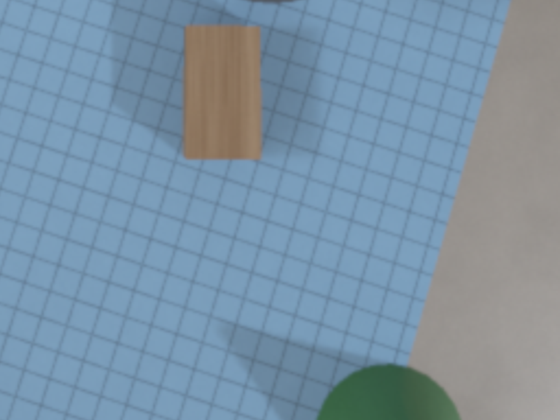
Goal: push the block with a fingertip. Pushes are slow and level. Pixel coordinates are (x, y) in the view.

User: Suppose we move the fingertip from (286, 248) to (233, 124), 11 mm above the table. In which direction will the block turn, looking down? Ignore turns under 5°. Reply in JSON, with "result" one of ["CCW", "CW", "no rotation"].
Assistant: {"result": "no rotation"}
